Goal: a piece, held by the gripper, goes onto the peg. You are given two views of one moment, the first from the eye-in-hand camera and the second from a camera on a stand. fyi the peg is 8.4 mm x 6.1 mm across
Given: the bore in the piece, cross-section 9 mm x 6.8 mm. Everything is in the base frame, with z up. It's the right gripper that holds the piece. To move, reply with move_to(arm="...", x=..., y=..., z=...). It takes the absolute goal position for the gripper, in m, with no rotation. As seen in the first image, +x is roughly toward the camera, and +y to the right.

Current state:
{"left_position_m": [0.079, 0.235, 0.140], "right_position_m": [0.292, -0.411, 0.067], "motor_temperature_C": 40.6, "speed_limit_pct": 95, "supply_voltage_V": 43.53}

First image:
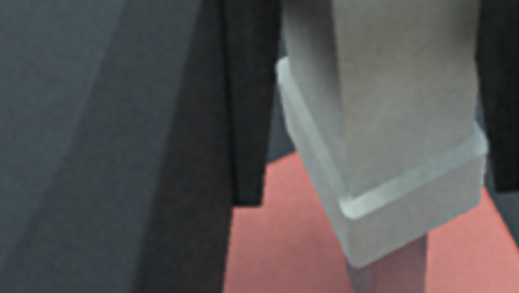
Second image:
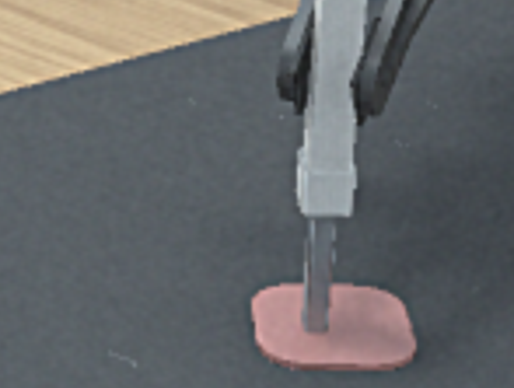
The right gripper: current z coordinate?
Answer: 0.067

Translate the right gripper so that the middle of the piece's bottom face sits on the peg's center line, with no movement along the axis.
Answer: move_to(arm="right", x=0.292, y=-0.411, z=0.067)

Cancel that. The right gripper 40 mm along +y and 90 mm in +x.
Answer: move_to(arm="right", x=0.382, y=-0.371, z=0.067)

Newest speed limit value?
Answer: 95%
